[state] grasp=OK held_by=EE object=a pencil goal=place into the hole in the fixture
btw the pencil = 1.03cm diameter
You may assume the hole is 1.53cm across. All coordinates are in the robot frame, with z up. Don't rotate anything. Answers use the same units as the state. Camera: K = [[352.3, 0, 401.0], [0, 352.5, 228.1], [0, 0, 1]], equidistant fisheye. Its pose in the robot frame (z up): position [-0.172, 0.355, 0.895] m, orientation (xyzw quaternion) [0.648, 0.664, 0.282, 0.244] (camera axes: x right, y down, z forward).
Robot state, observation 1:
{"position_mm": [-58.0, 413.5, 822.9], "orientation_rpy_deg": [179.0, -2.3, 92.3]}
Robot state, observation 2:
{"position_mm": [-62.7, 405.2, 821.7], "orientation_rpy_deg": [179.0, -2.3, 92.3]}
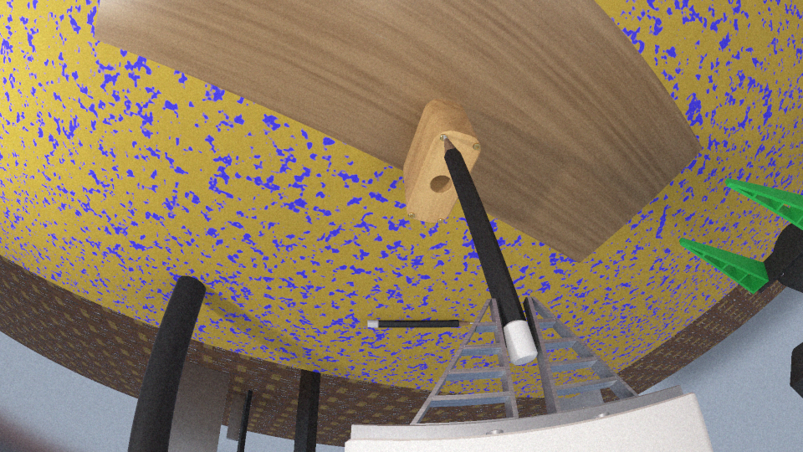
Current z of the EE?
821.7
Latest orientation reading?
[179.0, -2.3, 92.3]
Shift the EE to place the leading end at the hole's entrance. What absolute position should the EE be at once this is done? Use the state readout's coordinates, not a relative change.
[-22.7, 407.6, 820.0]
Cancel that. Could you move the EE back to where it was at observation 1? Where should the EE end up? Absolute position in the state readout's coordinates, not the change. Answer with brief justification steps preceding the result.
Now at [-62.7, 405.2, 821.7]
Move by [4.7, 8.3, 1.2]
x: -62.7 + 4.7 = -58.0
y: 405.2 + 8.3 = 413.5
z: 821.7 + 1.2 = 822.9
Answer: [-58.0, 413.5, 822.9]
